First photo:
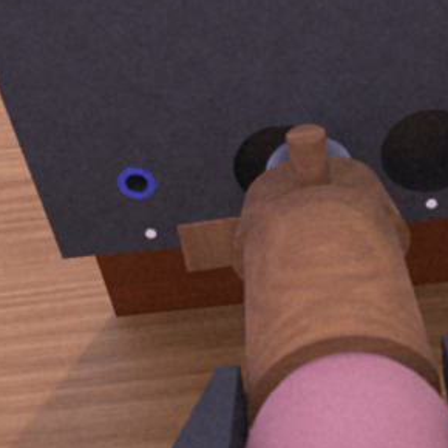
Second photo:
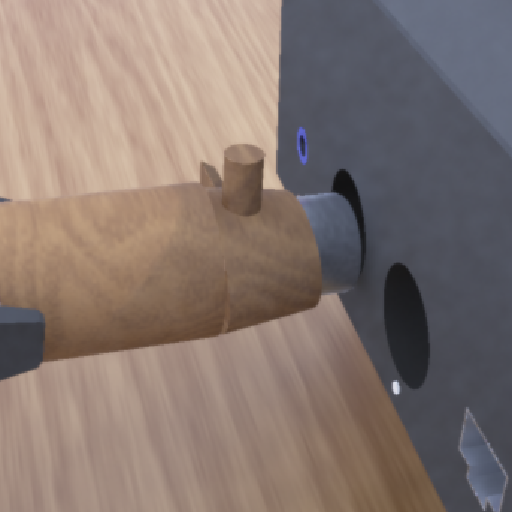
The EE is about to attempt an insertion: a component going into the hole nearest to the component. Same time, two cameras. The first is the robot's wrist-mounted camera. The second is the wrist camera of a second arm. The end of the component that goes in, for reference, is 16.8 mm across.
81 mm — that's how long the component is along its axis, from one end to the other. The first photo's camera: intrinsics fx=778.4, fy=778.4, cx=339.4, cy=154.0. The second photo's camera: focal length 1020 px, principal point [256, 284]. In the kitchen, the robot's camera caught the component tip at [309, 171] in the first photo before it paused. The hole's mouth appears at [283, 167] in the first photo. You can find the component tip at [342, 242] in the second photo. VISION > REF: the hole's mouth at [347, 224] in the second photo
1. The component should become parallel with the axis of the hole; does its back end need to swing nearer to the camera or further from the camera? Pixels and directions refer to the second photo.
further
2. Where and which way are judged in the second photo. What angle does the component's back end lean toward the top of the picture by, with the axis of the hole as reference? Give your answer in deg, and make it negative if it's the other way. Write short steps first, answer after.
Tip at [342, 242]
50 mm back along its center line: [42, 280]
If it were straight, that would be at [41, 279]
The difference has a component of 0.2 px toward the bottom of the picture
At about 6.41 px/mm, that's 0.2 / 6.41 = 0.0 mm
Its back end leans asin(0.0 / 50) = 0° that way
So: 0
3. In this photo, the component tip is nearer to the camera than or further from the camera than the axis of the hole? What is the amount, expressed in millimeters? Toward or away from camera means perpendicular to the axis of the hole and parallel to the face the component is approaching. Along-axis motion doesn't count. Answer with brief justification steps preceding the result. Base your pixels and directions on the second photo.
The second photo: tip at [342, 242], hole at [347, 224]
The first photo: tip at [309, 171], hole at [283, 167]
Let g be the gap along the axis, d the offset away from the second photo's camera, and s the offset downward in the second photo
s ≈ 2.8 mm
In the second photo it looks 1.1 mm out along the axis: 0.96 g + 0.29 d = 1.1
In the first photo it looks 5.0 mm across the axis (right is positive): -0.74 d + 0.68 s = 5.0
Solving: g = 2.4 mm, d = -4.2 mm
So: nearer, 4.2 mm
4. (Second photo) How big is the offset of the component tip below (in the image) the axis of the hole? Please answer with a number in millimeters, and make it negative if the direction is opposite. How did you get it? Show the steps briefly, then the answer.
Tip at [342, 242], hole at [347, 224]
Gap along the axis ≈ 2.5 mm
Pushed straight in, it lands at [356, 240]
Its miss has a component of 16.7 px toward the bottom of the picture
Scale that way ≈ 5.89 px/mm
Offset = 16.7 / 5.89 = 2.8 mm
So: 2.8
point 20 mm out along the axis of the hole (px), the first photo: [283, 234]
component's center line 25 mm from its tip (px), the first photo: [322, 253]
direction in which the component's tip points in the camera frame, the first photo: [-0.11, -0.51, 0.85]
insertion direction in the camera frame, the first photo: [-0.06, -0.56, 0.83]
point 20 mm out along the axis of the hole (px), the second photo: [234, 238]
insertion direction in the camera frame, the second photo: [0.97, -0.13, 0.20]
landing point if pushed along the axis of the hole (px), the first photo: [309, 164]
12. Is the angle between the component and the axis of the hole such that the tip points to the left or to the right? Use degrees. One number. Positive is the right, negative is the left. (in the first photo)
-3
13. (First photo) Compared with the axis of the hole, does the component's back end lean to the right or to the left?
right
